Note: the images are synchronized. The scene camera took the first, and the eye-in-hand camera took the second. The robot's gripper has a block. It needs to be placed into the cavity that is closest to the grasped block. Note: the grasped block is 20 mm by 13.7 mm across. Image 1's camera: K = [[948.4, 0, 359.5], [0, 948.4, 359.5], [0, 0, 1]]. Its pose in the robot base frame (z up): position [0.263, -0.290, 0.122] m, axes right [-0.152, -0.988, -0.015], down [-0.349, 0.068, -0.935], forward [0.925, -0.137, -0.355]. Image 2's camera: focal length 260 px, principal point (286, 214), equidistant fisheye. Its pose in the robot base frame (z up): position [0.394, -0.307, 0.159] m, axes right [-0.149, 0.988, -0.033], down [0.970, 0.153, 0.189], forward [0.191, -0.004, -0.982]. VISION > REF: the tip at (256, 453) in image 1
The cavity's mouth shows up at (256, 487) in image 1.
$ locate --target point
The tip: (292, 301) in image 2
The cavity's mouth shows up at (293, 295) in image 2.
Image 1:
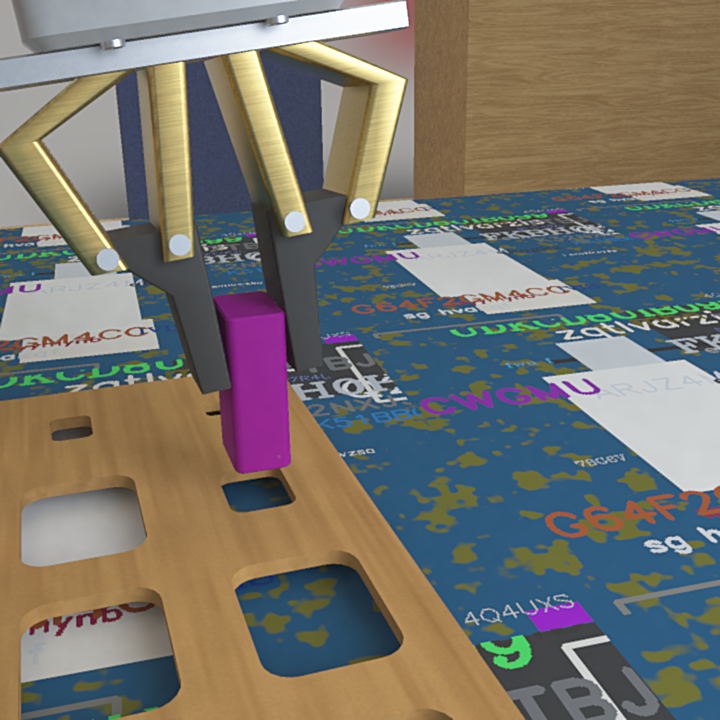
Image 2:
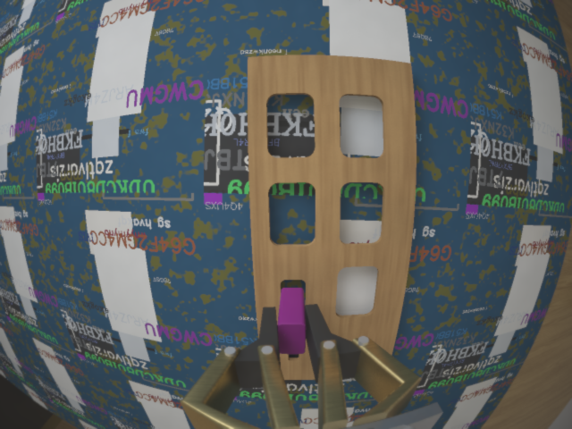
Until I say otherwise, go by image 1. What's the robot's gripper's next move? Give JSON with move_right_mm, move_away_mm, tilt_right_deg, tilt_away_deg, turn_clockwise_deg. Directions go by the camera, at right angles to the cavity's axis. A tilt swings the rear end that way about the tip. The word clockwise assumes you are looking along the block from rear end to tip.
{"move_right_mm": -0.5, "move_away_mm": 0.8, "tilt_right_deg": 0, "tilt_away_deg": 0, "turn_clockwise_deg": 0}
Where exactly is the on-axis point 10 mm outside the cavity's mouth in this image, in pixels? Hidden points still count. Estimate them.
(253, 451)
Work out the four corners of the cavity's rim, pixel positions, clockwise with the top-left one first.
(215, 472), (277, 462), (299, 503), (232, 514)
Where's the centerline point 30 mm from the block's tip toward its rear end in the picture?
(249, 338)
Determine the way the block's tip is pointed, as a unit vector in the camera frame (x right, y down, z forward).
[0.02, 0.94, 0.35]
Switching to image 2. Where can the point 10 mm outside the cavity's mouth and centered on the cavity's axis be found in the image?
(293, 302)
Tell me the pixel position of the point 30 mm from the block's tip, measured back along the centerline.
(291, 329)
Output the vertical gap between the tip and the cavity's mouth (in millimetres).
9.7 mm
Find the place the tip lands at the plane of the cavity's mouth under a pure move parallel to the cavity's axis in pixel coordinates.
(292, 294)
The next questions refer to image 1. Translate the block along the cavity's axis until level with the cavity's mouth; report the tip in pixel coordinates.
(258, 488)
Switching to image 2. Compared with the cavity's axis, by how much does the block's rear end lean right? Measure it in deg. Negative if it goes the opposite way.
0
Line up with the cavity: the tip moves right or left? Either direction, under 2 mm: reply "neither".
neither
